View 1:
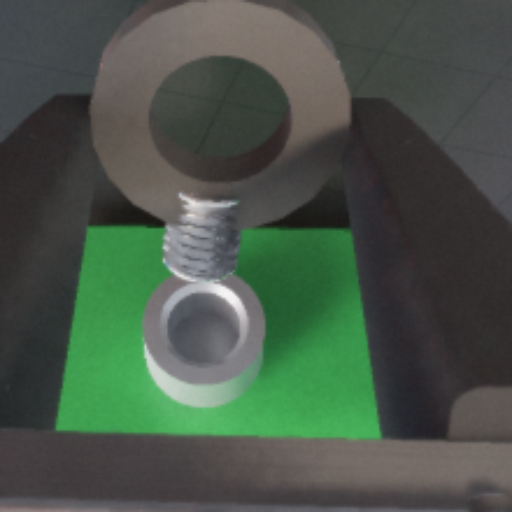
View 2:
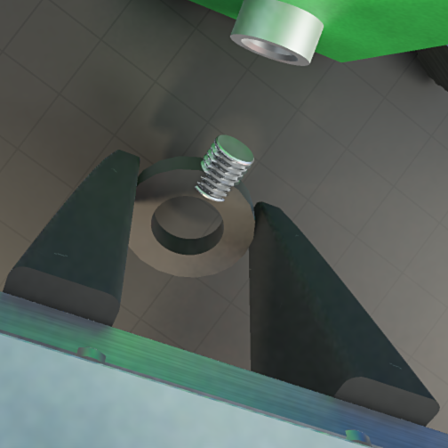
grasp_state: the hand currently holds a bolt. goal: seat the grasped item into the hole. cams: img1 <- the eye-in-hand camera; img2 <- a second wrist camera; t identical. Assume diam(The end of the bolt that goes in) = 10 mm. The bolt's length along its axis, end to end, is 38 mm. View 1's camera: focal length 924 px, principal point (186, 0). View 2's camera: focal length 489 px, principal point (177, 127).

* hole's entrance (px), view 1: (203, 323)
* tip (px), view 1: (199, 259)
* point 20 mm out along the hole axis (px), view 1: (202, 258)
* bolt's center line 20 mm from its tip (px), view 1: (217, 124)
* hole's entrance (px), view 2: (269, 50)
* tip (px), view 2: (235, 148)
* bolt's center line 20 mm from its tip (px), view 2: (192, 212)
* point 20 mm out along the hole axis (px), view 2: (237, 135)
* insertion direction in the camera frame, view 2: [0.35, -0.94, -0.02]
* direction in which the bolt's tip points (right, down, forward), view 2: [0.46, -0.77, -0.43]
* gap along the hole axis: 22.7 mm
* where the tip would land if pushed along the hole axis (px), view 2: (272, 50)
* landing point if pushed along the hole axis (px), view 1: (201, 334)
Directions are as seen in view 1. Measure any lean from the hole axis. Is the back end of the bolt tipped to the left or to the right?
right
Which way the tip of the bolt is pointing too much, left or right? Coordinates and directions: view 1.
It points too much to the left.
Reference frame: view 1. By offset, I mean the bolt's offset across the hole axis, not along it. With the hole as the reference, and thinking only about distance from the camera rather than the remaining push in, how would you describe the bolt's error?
Closer to the camera than the target
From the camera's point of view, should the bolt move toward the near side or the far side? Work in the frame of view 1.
Toward the far side.
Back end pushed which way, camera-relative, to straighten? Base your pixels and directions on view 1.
Toward the camera.
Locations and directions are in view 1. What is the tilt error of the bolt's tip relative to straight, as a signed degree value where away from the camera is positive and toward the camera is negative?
-26°
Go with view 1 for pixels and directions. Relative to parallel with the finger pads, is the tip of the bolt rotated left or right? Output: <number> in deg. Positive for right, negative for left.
-6
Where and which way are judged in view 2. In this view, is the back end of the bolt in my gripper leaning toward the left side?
Yes
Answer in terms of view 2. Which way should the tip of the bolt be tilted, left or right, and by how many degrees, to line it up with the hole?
Left, 12 degrees
